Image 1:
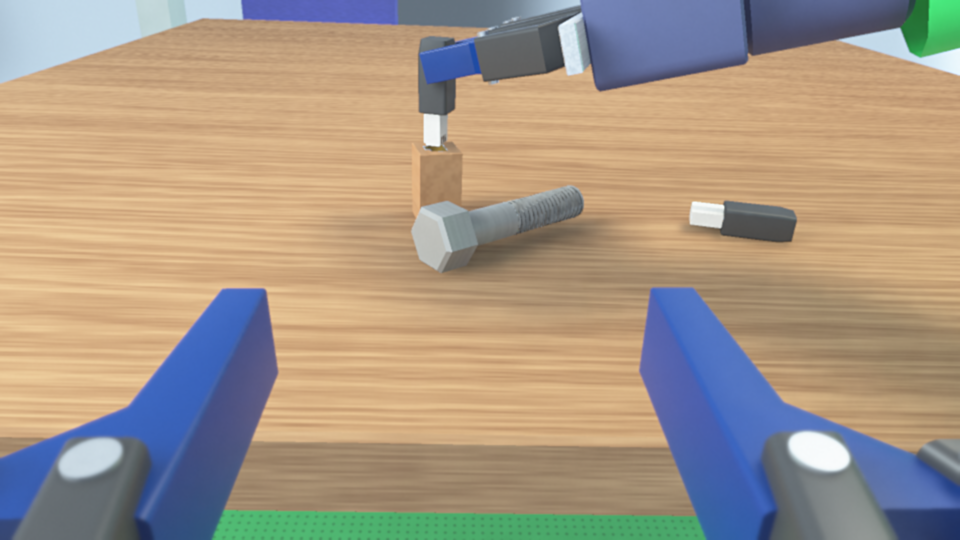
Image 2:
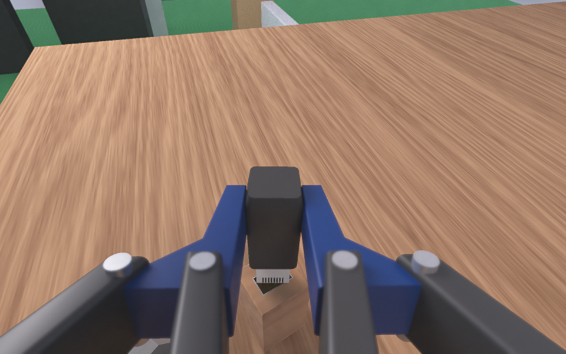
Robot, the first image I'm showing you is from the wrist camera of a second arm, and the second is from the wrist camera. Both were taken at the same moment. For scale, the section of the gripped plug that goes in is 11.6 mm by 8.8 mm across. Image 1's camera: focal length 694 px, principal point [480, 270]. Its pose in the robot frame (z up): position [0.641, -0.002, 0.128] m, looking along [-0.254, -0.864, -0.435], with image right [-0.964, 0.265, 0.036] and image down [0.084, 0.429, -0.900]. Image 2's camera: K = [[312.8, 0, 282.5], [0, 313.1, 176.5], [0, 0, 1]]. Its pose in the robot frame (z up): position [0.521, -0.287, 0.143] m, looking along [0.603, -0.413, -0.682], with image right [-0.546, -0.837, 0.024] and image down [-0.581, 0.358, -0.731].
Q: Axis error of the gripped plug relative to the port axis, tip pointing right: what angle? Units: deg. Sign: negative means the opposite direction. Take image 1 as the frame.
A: 0.1
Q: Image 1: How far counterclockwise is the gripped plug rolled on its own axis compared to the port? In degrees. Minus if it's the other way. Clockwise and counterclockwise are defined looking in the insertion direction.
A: -31.9
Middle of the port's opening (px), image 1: [436, 147]
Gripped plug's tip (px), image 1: [436, 142]
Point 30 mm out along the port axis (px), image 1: [437, 83]
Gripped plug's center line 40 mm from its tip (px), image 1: [437, 55]
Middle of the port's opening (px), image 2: [272, 278]
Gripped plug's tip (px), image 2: [272, 274]
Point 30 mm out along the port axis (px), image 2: [272, 228]
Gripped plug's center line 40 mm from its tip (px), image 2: [274, 200]
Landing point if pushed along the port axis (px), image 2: [272, 278]
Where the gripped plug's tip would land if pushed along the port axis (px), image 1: [436, 147]
